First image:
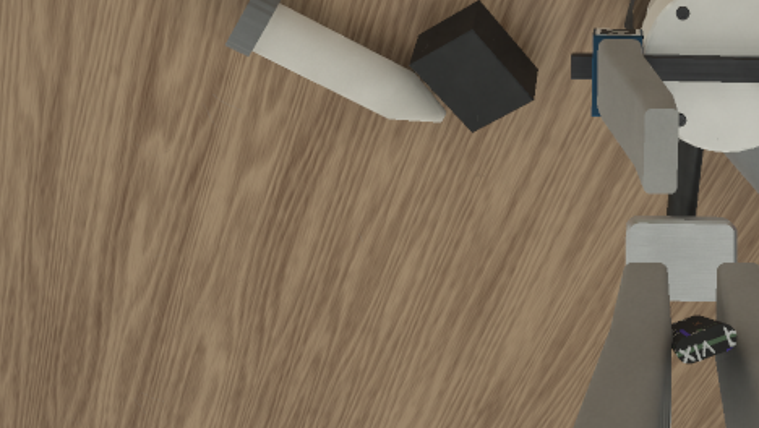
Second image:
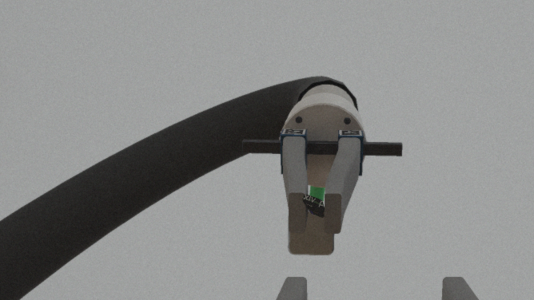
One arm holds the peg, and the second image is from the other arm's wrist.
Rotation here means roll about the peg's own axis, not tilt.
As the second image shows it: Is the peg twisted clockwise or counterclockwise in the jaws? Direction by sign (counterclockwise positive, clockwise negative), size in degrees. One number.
-20

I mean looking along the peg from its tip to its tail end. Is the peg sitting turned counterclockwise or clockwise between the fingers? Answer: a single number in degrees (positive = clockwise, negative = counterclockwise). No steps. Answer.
20

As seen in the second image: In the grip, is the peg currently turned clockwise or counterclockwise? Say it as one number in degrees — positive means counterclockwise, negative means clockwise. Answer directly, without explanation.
-20

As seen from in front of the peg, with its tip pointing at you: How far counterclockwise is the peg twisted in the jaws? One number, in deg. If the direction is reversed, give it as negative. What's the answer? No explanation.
-20
